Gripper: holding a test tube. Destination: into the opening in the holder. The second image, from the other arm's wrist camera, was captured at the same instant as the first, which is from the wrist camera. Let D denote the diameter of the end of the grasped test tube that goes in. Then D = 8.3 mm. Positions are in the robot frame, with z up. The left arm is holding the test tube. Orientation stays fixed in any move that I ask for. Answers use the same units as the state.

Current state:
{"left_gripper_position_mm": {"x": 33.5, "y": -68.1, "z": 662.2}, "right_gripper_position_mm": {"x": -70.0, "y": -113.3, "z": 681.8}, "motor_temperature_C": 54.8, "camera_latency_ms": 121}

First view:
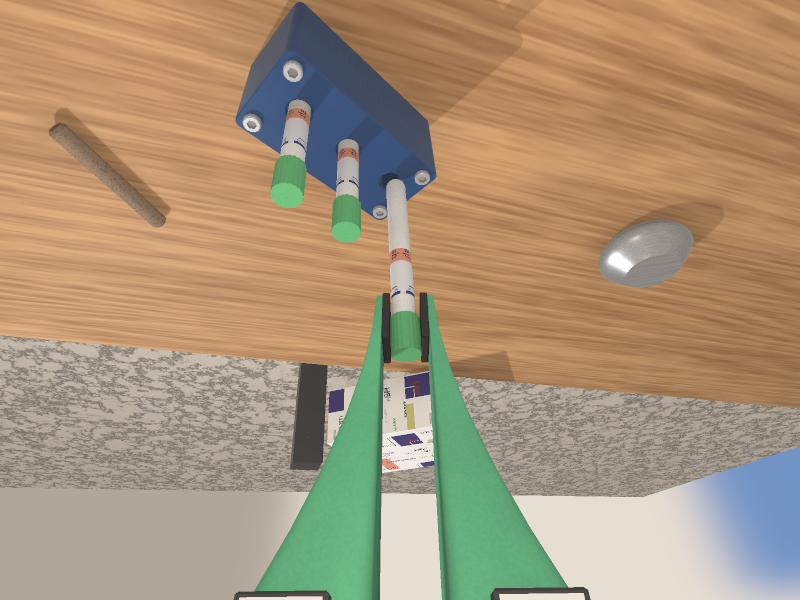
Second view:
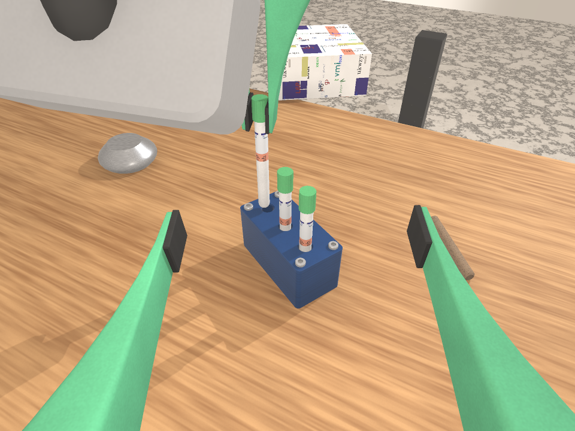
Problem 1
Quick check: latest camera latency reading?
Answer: 121 ms

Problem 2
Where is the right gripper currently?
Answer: {"x": -70.0, "y": -113.3, "z": 681.8}

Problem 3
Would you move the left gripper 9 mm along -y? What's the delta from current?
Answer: {"x": 0.0, "y": -9.0, "z": 0.0}

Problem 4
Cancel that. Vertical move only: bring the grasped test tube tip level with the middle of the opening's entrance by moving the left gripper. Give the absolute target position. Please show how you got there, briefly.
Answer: Now at {"x": 33.5, "y": -68.1, "z": 662.2}
Move by {"x": 0.0, "y": 0.0, "z": -2.1}
x: 33.5 + 0.0 = 33.5
y: -68.1 + 0.0 = -68.1
z: 662.2 - 2.1 = 660.1
Final answer: {"x": 33.5, "y": -68.1, "z": 660.1}
